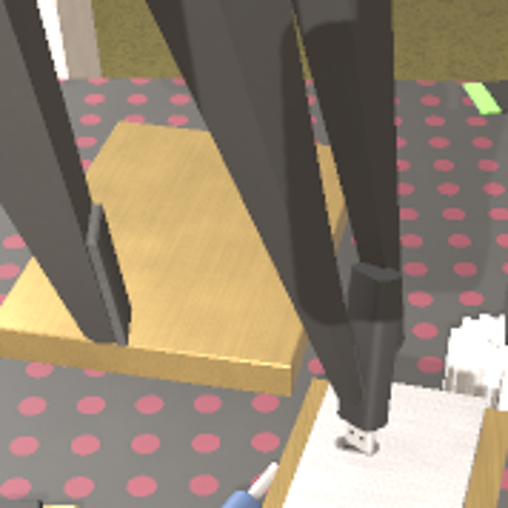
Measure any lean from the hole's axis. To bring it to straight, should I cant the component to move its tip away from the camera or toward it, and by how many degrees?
Tip away from the camera, 12°
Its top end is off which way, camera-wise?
Away from the camera.
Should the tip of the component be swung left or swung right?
It should be swung right.
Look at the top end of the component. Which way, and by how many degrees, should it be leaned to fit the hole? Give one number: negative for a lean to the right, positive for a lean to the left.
+3°
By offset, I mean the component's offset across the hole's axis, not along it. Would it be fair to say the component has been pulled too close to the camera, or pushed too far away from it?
pulled
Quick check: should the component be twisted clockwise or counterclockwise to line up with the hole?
counterclockwise
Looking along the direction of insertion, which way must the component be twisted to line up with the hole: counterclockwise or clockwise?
counterclockwise
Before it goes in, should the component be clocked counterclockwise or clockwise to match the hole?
counterclockwise
